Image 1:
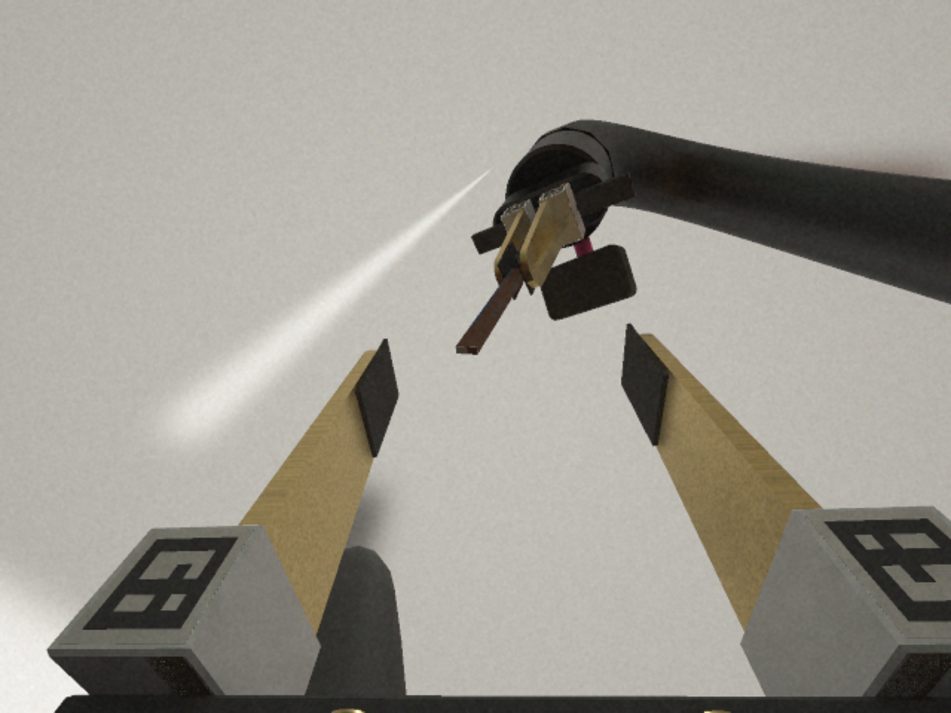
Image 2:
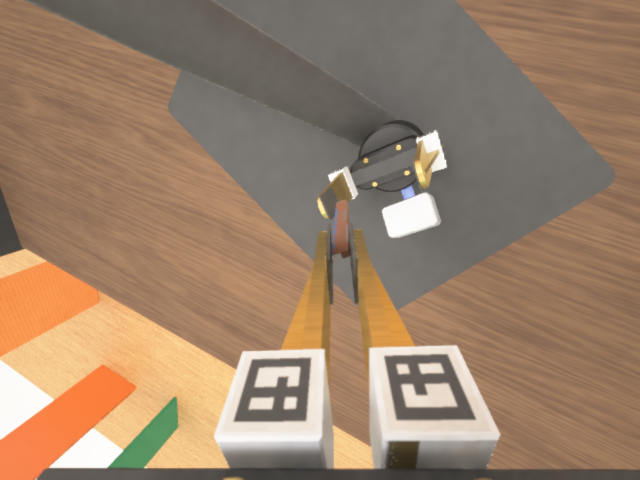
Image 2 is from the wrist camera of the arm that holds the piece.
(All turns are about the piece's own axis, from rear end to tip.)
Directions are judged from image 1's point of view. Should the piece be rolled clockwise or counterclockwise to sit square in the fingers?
Counterclockwise

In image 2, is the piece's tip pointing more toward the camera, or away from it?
Away
